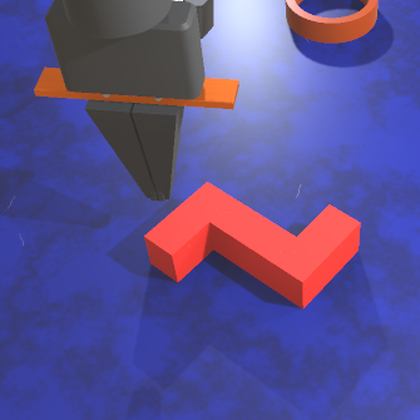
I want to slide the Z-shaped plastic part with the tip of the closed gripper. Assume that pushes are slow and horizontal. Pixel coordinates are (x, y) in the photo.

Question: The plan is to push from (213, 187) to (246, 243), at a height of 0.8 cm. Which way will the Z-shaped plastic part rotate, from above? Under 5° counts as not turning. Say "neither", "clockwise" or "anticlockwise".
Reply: anticlockwise
